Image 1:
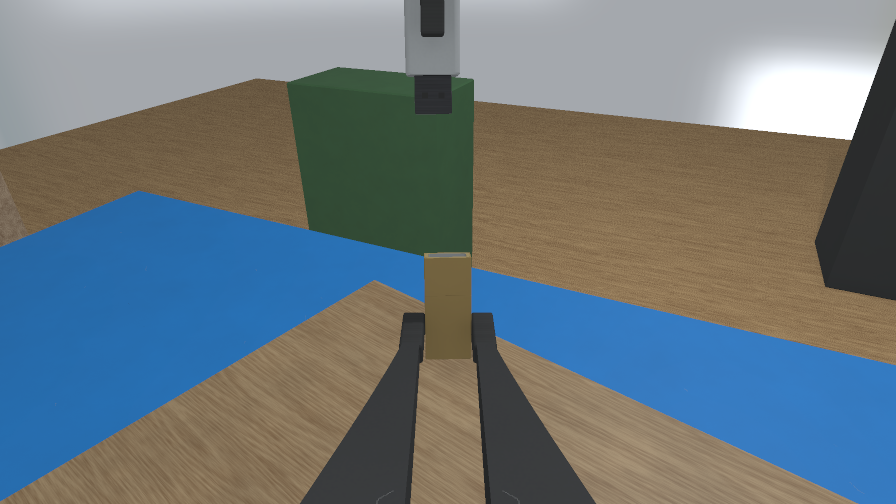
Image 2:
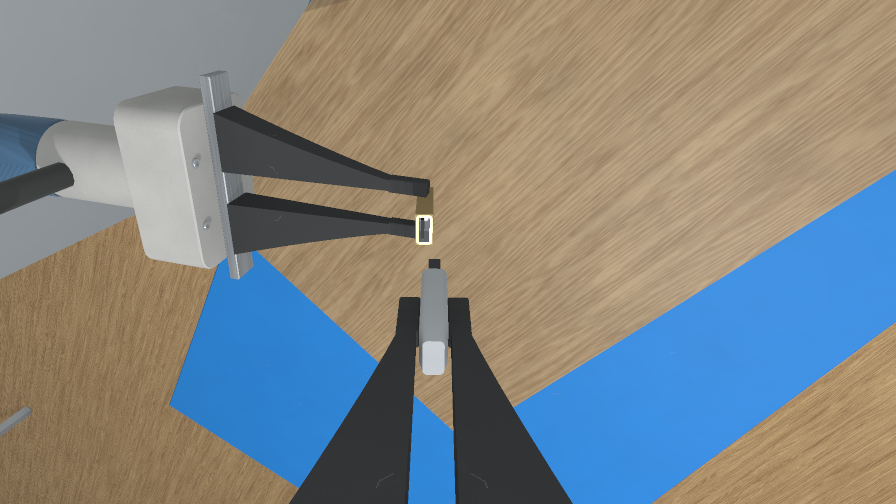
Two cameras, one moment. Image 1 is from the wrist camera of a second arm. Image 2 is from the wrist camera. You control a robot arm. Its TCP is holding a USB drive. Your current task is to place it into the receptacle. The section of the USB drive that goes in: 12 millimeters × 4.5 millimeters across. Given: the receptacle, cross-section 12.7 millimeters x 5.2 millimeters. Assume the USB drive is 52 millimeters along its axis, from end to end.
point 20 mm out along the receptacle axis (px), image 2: (423, 249)
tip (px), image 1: (433, 114)
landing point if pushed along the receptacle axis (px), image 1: (435, 252)
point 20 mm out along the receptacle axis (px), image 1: (446, 196)
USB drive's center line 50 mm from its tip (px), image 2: (433, 353)
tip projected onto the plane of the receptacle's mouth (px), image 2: (434, 222)
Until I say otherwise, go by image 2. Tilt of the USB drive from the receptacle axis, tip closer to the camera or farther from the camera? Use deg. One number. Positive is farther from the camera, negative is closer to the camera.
0
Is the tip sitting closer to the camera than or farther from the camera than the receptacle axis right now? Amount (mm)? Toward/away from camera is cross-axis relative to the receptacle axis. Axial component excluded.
closer, 4.1 mm
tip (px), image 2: (434, 272)
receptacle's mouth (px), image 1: (447, 255)
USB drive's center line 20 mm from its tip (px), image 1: (432, 49)
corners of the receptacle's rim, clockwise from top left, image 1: (428, 253), (465, 253), (466, 256), (428, 257)
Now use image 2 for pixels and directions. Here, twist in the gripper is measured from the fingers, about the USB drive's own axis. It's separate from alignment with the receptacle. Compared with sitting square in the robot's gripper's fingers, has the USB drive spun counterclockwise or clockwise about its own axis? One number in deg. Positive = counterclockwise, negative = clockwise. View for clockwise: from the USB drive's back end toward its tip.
0
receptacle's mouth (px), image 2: (424, 230)
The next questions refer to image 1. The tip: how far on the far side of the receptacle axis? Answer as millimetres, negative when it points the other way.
4.9
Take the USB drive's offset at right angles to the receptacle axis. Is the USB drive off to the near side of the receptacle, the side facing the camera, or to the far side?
far
